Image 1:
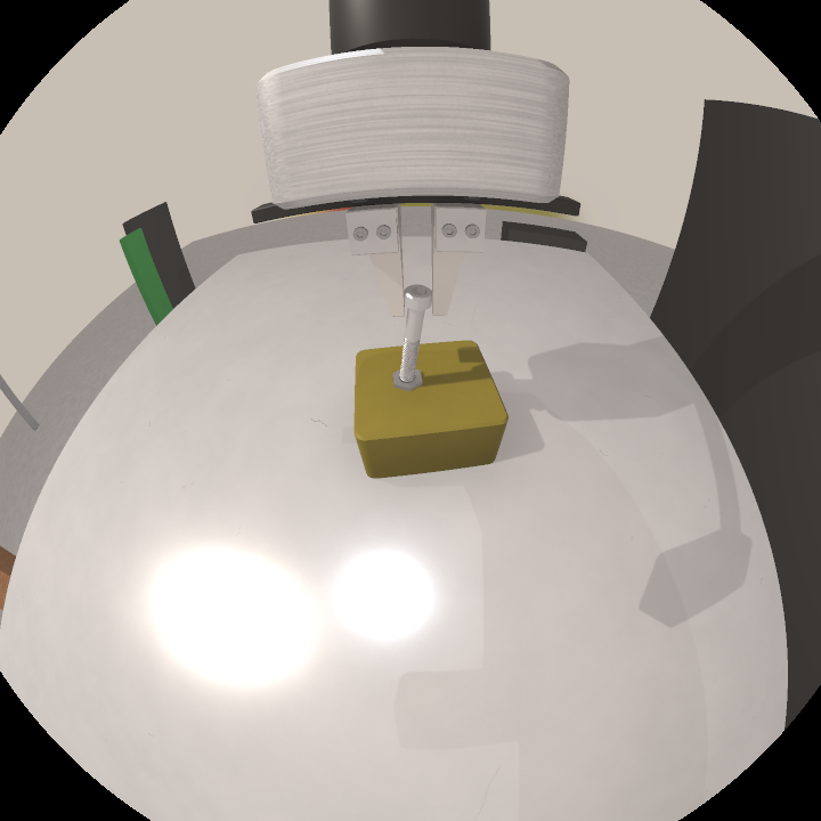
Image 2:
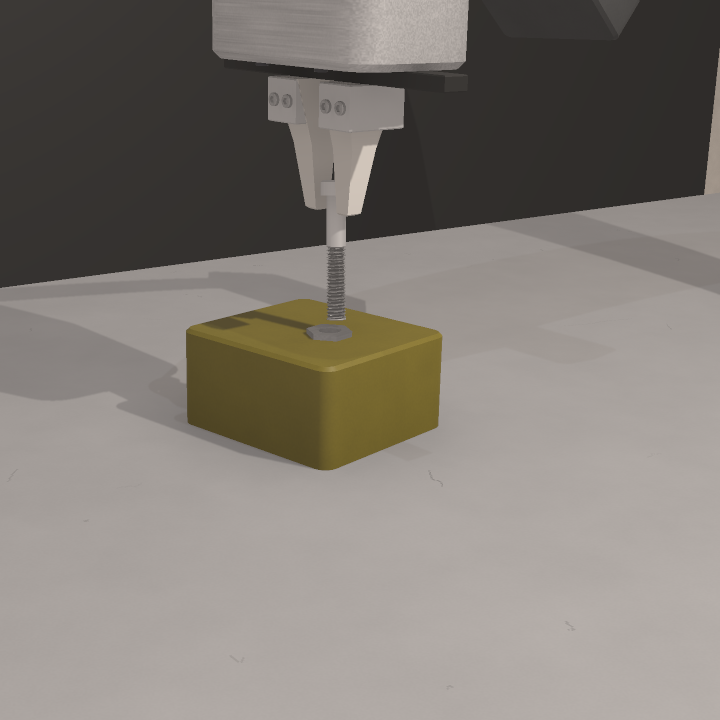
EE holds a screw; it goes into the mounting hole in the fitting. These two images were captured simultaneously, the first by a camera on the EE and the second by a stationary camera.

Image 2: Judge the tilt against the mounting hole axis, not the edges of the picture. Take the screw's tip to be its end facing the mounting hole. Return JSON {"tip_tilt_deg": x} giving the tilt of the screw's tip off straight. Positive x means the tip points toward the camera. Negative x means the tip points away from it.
{"tip_tilt_deg": 10}
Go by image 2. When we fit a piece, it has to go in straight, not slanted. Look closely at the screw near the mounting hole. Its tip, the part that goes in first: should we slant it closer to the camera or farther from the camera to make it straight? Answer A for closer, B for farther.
B
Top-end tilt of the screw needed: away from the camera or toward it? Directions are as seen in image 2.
The top end needs tilting 10° toward the camera.
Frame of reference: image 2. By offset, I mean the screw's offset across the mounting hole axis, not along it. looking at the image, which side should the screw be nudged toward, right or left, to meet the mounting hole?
left
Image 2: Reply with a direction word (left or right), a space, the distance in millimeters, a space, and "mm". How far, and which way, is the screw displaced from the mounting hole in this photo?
right 2.7 mm
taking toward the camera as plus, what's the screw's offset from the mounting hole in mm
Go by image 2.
-2.3 mm
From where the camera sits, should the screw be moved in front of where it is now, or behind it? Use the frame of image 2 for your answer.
in front
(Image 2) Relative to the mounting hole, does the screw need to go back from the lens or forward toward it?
Forward toward the lens, 2.3 mm.
